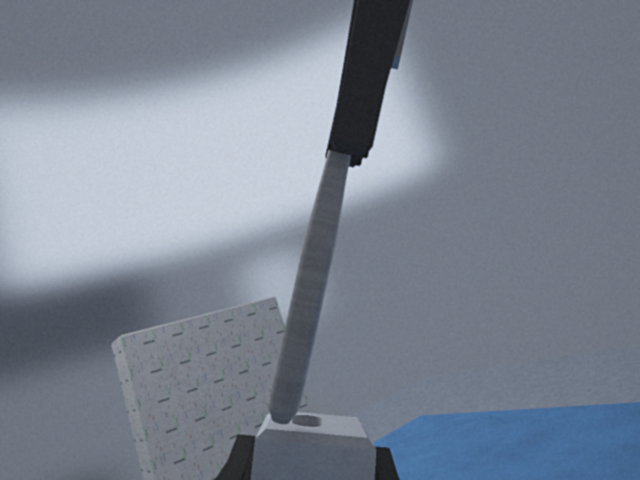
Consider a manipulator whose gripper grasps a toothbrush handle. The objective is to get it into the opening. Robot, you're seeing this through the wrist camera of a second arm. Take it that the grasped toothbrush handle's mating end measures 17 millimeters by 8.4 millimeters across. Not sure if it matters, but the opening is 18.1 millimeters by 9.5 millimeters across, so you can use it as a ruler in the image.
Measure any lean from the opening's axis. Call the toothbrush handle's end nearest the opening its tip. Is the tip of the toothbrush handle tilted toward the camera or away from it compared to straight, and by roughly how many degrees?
Away from the camera, 10°
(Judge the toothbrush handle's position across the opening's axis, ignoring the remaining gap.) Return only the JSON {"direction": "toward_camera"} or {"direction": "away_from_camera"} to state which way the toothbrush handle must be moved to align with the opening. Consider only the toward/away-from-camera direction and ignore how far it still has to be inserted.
{"direction": "away_from_camera"}
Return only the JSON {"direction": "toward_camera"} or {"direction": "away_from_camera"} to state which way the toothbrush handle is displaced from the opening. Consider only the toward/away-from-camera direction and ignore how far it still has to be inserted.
{"direction": "toward_camera"}
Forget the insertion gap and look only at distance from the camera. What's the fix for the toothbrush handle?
Move it away from the camera.
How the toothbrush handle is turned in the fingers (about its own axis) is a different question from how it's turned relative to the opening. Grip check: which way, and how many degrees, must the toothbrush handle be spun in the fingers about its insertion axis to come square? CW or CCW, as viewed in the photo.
CCW 8°
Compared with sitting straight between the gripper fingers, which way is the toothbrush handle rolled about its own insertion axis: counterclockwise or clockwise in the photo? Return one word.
clockwise
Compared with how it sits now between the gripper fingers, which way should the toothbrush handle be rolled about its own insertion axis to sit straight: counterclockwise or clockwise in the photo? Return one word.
counterclockwise
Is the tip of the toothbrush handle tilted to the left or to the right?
The tip is tilted to the left.
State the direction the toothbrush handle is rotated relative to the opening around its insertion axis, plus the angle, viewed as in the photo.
clockwise, 4°
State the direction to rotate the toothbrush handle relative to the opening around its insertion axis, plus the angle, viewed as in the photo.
counterclockwise, 4°
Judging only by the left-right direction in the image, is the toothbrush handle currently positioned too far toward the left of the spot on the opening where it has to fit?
Yes
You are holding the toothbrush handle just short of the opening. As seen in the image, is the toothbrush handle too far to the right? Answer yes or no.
No
